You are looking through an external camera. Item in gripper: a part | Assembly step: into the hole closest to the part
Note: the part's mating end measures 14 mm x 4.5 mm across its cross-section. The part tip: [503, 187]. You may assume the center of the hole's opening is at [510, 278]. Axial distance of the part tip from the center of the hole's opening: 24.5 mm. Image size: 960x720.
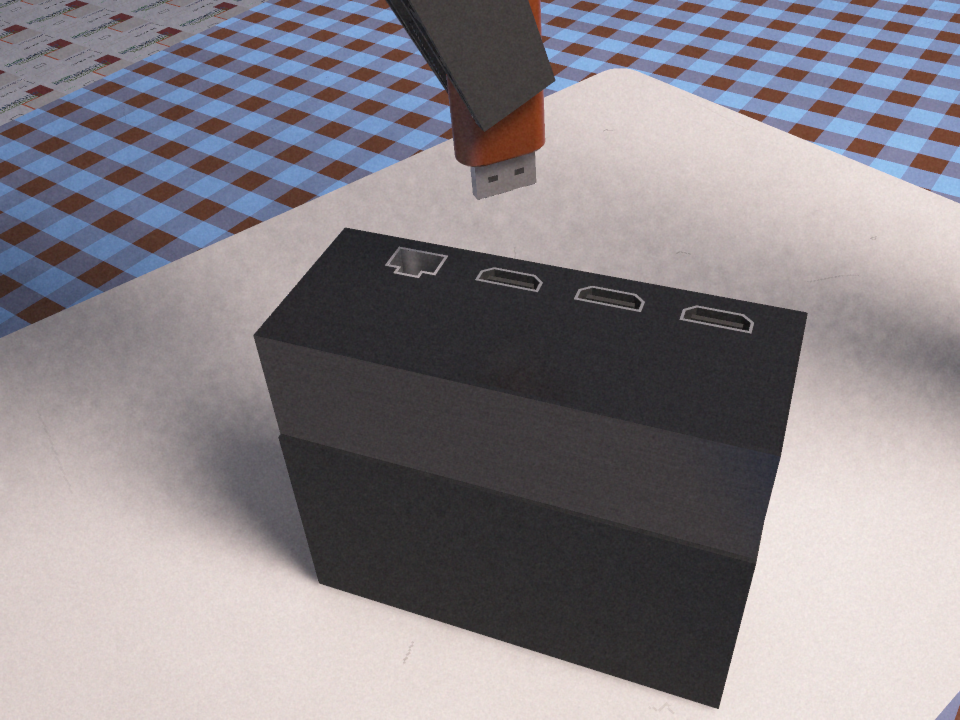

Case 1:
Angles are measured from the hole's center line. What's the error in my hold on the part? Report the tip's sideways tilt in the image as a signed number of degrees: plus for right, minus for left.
1.9°

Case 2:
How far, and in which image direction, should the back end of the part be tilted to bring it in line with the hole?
1.9° to the right

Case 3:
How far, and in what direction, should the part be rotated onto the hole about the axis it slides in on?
43.9 degrees clockwise

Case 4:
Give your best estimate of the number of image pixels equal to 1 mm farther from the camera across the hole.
2.5

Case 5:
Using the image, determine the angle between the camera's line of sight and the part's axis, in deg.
59.7°

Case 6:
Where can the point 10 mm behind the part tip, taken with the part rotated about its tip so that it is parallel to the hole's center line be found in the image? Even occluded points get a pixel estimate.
[501, 146]

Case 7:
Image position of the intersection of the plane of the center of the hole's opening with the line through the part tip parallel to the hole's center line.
[506, 277]

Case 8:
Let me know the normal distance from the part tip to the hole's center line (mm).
1 mm
